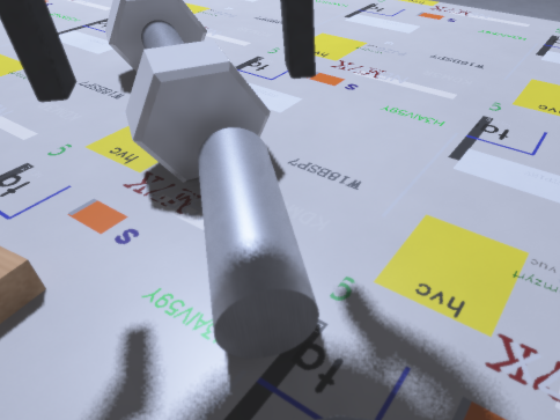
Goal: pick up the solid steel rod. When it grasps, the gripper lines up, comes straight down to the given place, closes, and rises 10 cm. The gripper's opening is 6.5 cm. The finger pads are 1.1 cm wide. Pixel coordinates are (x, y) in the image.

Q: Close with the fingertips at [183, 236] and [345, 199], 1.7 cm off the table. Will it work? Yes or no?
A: Yes
